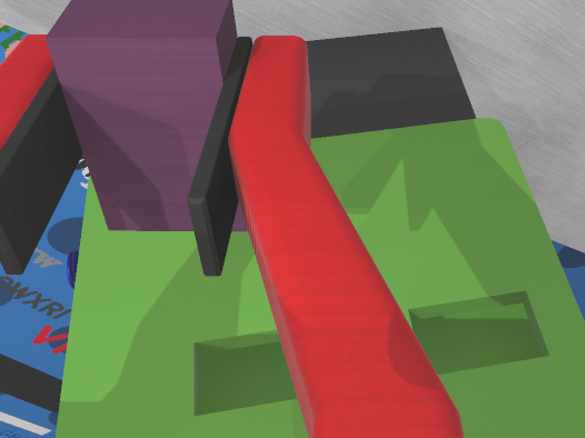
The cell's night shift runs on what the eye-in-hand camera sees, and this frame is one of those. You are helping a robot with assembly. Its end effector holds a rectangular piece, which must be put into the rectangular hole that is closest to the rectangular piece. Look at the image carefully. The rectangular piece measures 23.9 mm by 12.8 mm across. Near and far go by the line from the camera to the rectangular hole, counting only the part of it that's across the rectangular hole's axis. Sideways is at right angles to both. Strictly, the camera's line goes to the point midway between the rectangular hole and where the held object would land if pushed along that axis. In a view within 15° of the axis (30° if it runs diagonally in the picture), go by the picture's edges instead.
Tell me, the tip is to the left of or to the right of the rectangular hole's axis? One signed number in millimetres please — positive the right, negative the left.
-6.0
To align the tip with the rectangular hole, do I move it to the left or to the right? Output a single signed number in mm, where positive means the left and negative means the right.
-6.0
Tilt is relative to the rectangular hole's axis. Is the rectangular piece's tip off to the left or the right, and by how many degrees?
The left, 2°
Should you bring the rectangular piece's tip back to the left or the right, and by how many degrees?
The right, 2°
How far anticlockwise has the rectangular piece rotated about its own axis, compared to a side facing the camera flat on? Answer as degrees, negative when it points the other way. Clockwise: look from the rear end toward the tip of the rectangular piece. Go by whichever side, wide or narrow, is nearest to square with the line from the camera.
-21
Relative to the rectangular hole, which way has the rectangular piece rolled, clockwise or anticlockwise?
clockwise
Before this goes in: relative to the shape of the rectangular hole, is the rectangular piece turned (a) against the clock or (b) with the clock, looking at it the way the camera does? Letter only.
b
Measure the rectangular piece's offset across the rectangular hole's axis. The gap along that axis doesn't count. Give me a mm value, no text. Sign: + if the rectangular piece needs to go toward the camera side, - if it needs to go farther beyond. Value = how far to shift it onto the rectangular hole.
12.9
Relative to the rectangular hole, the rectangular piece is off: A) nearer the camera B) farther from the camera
B
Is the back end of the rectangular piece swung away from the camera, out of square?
Yes
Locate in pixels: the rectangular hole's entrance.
(260, 367)
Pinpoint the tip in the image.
(186, 204)
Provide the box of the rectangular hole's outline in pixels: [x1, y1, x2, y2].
[194, 322, 330, 416]
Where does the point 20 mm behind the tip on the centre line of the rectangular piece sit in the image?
(165, 116)
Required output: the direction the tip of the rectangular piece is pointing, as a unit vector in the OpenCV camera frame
[0.00, 0.79, 0.62]
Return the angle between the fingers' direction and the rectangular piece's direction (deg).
90
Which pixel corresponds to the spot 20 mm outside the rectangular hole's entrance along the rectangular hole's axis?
(249, 317)
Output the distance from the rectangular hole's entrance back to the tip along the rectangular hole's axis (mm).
41.1
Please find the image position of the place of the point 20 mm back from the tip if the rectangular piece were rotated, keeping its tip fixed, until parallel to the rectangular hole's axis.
(163, 126)
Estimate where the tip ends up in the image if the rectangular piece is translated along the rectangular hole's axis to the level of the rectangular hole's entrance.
(219, 323)
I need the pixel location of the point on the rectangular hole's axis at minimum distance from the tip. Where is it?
(234, 251)
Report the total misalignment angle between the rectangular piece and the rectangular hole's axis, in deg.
7
